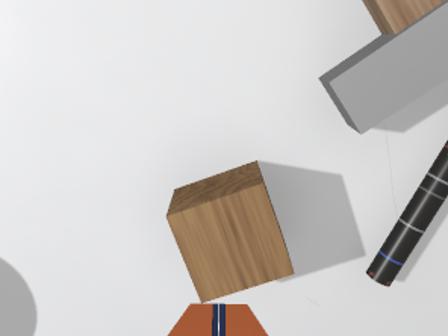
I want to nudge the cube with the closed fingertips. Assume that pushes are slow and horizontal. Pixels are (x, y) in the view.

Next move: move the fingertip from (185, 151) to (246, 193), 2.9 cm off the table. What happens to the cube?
It slides, and turns clockwise by about 25° (seen from above).

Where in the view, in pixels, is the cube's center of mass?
(230, 228)

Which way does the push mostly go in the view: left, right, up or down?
right
